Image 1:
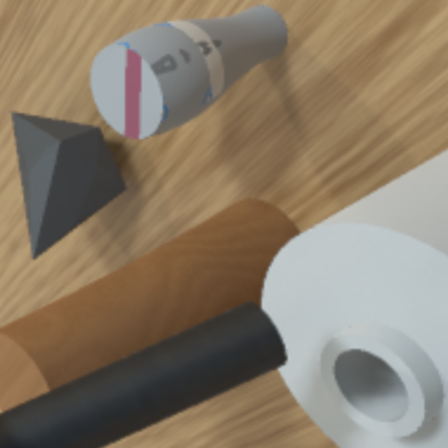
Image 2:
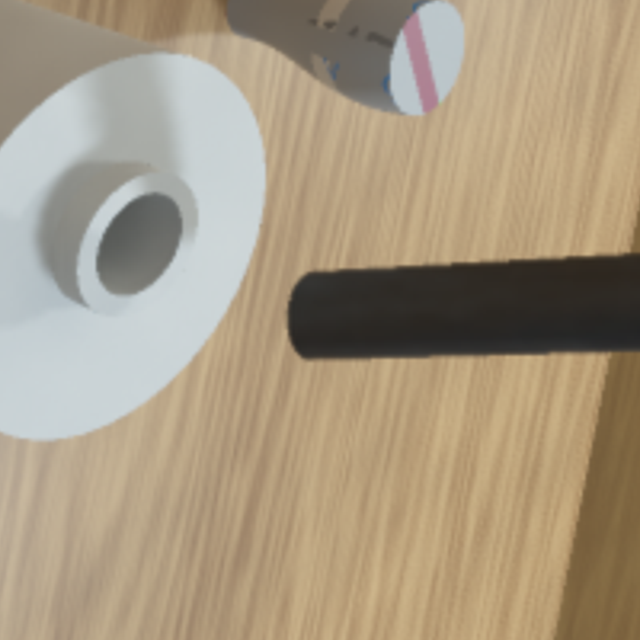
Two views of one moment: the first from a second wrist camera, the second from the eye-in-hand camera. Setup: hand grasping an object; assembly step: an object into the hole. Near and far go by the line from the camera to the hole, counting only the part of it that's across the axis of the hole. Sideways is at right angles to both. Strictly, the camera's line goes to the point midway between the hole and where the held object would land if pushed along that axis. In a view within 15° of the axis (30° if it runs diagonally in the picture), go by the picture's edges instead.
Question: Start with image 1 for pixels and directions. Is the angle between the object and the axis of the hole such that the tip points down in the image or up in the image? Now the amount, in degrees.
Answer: 8° down
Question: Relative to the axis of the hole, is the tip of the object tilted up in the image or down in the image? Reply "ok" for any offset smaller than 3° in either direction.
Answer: Down
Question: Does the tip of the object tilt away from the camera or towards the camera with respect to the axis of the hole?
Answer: Towards
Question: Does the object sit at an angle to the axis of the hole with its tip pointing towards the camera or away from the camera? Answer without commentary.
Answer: Towards
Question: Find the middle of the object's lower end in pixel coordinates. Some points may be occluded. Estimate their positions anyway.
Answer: (265, 333)
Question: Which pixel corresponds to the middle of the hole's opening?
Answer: (370, 385)
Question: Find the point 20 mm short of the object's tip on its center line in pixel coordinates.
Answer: (135, 392)
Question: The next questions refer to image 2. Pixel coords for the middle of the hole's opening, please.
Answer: (140, 244)
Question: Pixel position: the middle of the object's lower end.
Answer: (312, 315)
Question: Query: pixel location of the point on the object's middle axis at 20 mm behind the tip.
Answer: (467, 309)
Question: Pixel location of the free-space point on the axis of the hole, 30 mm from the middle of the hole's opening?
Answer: (345, 335)
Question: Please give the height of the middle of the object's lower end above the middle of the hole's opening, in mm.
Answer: 14.4
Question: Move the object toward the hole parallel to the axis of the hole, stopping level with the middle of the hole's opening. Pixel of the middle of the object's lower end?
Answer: (222, 275)
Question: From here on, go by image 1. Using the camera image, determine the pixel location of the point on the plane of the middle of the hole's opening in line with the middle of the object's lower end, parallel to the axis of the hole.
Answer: (332, 291)
